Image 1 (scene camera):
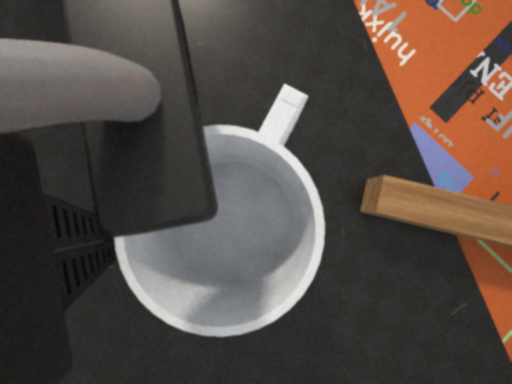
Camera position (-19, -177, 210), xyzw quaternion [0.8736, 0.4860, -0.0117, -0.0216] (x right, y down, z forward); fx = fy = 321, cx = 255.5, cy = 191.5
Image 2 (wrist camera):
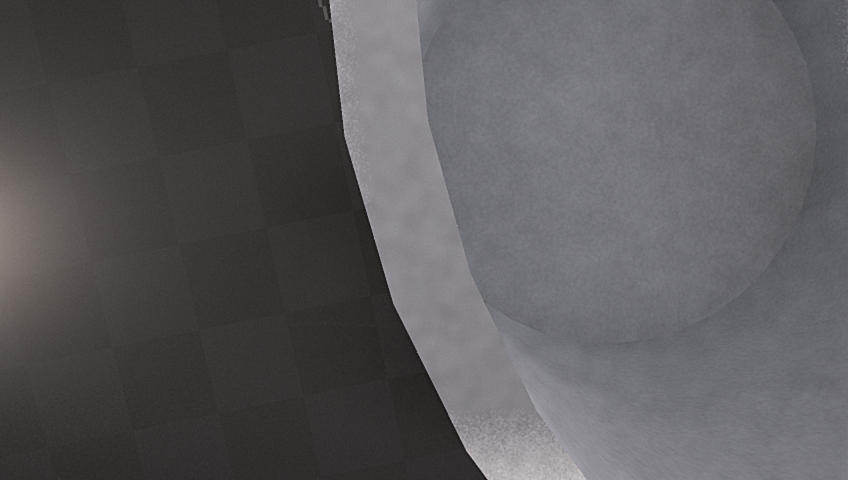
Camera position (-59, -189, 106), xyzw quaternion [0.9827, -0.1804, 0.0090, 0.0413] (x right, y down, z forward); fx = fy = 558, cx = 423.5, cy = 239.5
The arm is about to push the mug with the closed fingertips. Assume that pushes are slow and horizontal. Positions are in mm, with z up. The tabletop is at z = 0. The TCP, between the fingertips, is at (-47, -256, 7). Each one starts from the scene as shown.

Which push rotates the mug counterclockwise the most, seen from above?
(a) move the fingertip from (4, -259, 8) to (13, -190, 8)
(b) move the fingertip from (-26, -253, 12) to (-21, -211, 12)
(a)
